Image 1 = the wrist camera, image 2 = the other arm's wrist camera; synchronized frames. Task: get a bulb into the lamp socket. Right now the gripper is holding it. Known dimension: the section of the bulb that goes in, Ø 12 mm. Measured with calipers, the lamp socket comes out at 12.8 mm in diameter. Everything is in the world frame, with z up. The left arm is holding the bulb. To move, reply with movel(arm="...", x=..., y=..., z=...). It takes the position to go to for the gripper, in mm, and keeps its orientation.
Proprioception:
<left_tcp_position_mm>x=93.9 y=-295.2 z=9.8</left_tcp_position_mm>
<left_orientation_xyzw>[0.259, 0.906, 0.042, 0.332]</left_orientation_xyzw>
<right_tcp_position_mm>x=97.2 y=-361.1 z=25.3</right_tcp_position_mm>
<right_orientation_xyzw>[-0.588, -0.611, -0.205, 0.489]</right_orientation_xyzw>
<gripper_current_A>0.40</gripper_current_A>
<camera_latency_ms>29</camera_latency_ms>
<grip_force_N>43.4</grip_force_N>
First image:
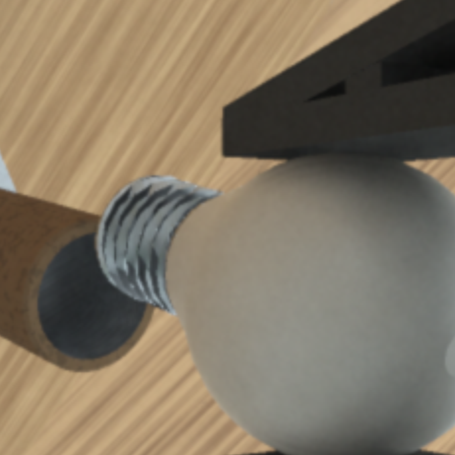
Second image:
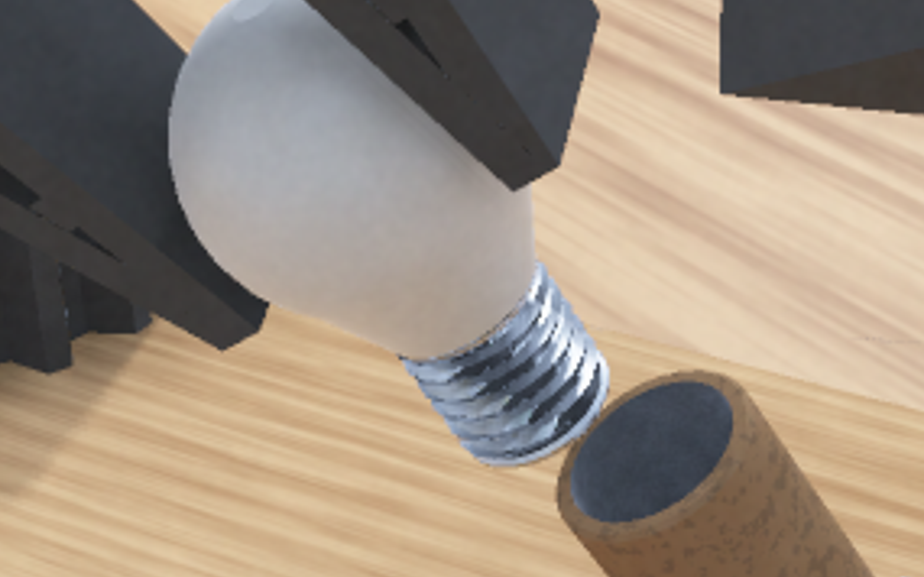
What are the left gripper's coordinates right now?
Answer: x=93.9 y=-295.2 z=9.8
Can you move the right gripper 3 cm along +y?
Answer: movel(arm="right", x=97.2, y=-331.1, z=25.3)
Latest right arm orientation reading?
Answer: [-0.588, -0.611, -0.205, 0.489]
